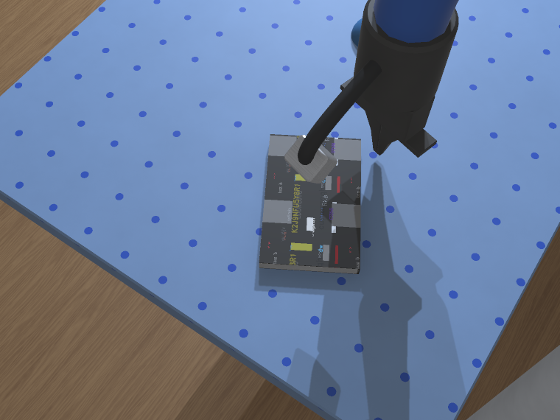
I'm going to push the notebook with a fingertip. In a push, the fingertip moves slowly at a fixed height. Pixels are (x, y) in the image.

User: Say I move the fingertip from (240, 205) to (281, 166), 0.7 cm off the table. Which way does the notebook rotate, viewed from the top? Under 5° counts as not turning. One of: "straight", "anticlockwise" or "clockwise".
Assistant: clockwise
